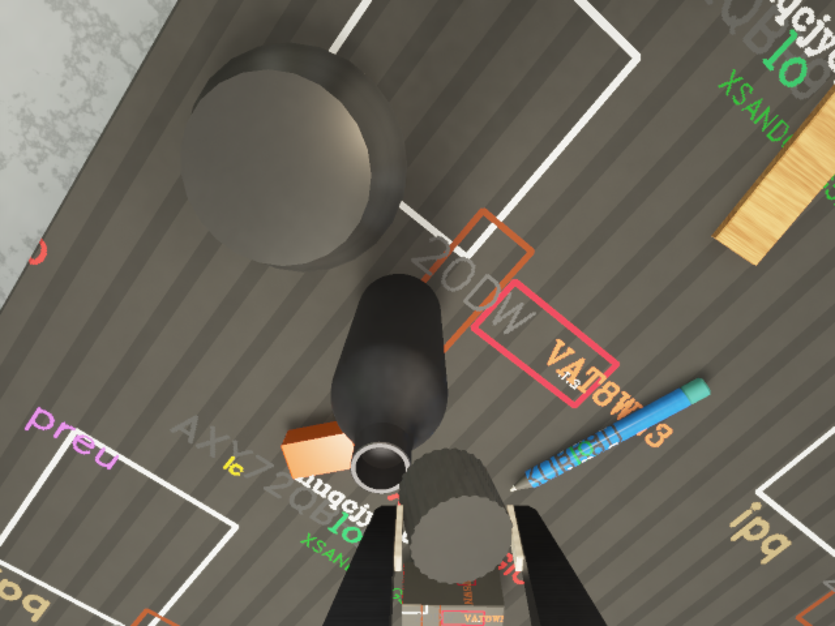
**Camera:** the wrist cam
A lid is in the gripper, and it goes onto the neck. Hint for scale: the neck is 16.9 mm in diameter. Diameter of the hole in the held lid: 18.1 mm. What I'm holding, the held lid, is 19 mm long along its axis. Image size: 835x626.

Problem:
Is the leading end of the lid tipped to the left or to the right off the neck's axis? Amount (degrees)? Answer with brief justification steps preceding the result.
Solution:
Leading end at (444, 488)
10 mm back along its center line: (453, 514)
If it were straight, that would be at (445, 516)
The difference has a component of 7.5 px to the right
At about 4.36 px/mm, that's 7.5 / 4.36 = 1.7 mm
Its back end leans asin(1.7 / 10) = 10° that way, so its leading end points to the left
Final answer: 10° left
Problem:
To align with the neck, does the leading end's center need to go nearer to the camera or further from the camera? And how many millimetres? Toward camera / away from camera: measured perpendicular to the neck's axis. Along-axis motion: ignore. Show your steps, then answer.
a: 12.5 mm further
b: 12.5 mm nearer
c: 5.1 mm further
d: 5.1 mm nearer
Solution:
Leading end at (444, 488), neck at (380, 468)
Gap along the axis ≈ 14.3 mm
Pushed straight on, it lands at (442, 455)
Its miss has a component of 15.9 px nearer to the camera
Scale that way ≈ 3.11 px/mm
Offset = 15.9 / 3.11 = 5.1 mm
Final answer: c
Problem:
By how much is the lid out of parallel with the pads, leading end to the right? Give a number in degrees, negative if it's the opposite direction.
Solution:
-10
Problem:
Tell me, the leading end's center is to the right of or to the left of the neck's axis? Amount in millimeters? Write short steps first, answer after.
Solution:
Leading end at (444, 488), neck at (380, 468)
Gap along the axis ≈ 14.3 mm
Pushed straight on, it lands at (442, 455)
Its miss has a component of 61.3 px to the right
Scale that way ≈ 3.67 px/mm
Offset = 61.3 / 3.67 = 16.7 mm
Final answer: 16.7 mm right
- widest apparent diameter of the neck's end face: 61 px
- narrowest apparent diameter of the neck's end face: 51 px
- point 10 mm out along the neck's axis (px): (377, 492)
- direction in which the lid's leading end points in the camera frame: [-0.17, -0.31, 0.94]
